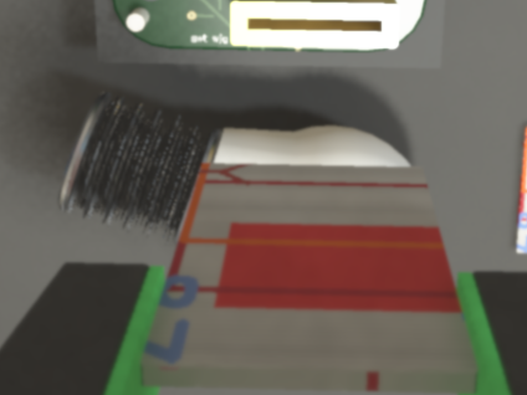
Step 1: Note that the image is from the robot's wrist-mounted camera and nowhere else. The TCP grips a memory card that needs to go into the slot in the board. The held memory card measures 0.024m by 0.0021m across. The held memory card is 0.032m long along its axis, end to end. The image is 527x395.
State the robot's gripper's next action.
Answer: It's lined up and straight, so guide it straight in.

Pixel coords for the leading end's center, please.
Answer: [312, 172]

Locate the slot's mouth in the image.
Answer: [314, 25]

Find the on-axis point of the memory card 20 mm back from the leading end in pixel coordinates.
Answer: [310, 280]

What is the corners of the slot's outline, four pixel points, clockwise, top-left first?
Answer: [246, 17], [383, 19], [382, 32], [246, 30]

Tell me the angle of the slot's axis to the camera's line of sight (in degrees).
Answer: 16.4

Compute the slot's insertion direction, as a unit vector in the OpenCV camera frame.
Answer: [0.02, -0.27, 0.96]

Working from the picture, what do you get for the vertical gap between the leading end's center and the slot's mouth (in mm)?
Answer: 57.3

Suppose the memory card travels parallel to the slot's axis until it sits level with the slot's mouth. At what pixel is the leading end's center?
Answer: [314, 24]

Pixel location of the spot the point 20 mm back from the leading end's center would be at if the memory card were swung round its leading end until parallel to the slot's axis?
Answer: [310, 280]
